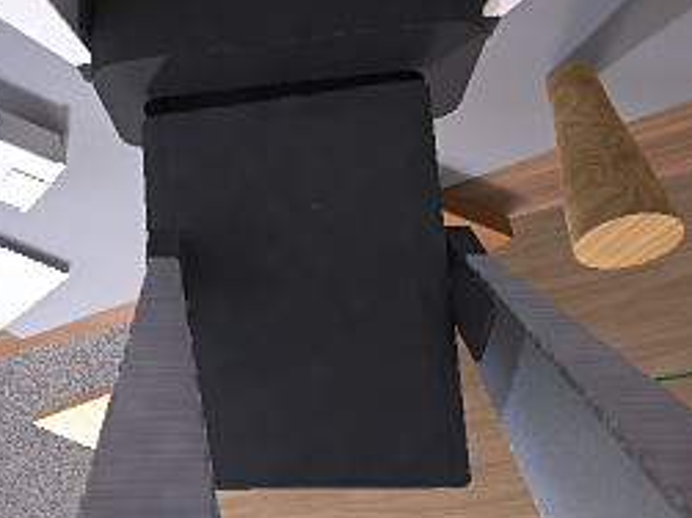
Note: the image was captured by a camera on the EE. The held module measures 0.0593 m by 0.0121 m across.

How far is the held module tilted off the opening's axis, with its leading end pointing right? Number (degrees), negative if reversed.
0
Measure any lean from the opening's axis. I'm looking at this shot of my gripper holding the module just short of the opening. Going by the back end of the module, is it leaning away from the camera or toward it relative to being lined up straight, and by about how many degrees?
Away from the camera, 7°
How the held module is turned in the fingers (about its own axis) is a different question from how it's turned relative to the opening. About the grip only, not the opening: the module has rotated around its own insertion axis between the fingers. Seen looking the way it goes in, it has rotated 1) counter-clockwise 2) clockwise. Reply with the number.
1
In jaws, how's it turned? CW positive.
-17°
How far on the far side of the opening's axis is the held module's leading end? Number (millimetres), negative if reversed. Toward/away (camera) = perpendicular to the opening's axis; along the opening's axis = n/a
-5.6
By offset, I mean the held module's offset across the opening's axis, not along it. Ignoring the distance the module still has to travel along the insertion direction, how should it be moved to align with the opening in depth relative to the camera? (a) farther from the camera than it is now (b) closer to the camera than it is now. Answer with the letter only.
a
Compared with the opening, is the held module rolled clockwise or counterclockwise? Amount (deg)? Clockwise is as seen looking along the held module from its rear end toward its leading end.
counterclockwise, 4 degrees
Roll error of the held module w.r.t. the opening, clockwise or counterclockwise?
counterclockwise
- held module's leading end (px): [279, 105]
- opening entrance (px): [279, 97]
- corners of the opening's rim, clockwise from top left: [138, 99], [428, 67], [419, 96], [149, 124]
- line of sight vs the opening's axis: 63 degrees
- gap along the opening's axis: 4.6 mm
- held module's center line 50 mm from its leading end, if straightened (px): [295, 339]
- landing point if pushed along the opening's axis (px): [277, 85]
